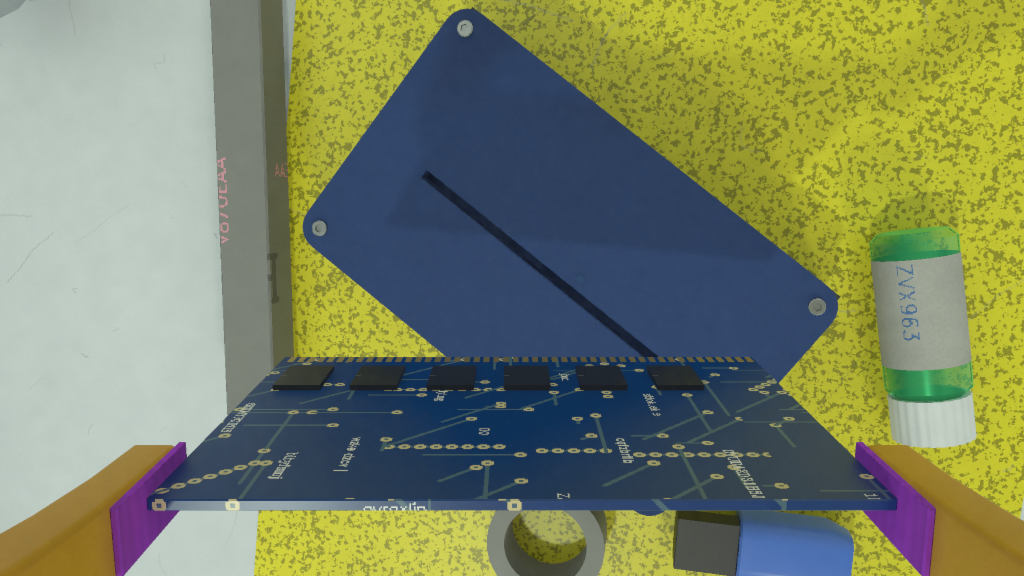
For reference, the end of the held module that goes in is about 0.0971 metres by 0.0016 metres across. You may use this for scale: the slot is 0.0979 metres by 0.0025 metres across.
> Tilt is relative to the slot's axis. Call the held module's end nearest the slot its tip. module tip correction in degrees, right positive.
9

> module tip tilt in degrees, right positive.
-9

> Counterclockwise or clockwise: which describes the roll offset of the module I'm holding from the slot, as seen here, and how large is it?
Counterclockwise, 38°.

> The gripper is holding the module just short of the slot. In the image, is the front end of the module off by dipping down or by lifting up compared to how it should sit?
up

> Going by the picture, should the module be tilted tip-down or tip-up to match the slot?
tip-down

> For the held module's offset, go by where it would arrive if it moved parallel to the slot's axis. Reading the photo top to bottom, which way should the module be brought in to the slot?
Toward the top

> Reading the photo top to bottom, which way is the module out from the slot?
Toward the bottom

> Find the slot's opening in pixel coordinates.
(570, 291)

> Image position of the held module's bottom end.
(518, 360)

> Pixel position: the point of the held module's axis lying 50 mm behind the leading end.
(520, 448)

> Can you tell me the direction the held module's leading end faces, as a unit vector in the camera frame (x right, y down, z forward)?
[0.00, -0.19, 0.98]

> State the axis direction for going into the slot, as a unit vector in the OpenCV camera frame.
[0.16, -0.10, 0.98]

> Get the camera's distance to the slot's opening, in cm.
22.3 cm

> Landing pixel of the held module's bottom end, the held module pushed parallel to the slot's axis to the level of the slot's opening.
(544, 328)

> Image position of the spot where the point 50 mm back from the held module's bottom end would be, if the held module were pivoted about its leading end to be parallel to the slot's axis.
(468, 421)

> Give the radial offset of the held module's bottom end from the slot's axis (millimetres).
11.7 mm

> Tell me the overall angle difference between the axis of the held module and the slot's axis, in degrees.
10°
